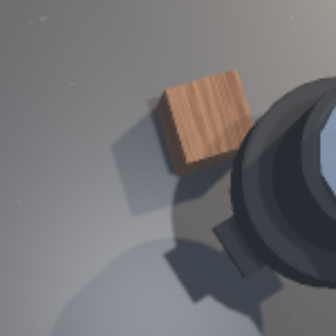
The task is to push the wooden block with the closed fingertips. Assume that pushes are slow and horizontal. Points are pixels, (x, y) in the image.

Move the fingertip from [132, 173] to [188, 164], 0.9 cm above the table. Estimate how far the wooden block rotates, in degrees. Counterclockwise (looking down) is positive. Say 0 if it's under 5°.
35
